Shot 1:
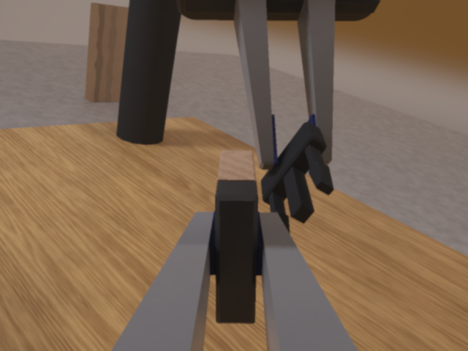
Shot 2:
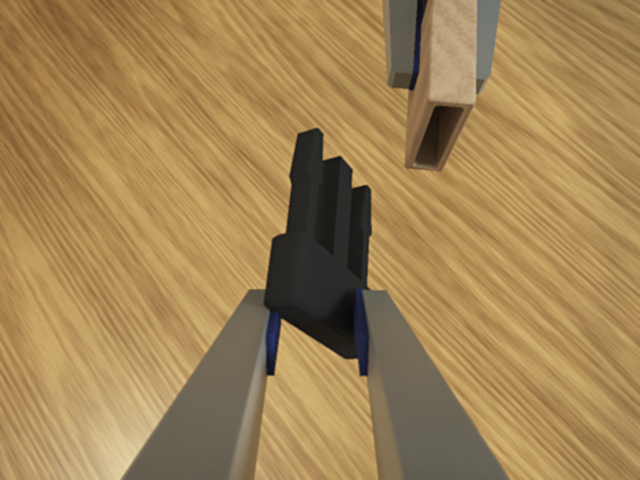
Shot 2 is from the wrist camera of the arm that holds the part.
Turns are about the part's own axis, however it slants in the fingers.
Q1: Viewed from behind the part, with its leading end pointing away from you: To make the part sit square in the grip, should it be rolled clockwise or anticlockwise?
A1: clockwise
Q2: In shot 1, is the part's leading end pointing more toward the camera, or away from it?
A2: toward
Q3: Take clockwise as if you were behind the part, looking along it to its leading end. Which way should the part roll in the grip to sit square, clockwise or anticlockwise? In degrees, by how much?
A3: 30 degrees clockwise
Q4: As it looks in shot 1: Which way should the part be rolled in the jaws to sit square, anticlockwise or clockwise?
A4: anticlockwise
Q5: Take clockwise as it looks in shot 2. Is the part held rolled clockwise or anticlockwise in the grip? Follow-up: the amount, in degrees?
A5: 30 degrees anticlockwise
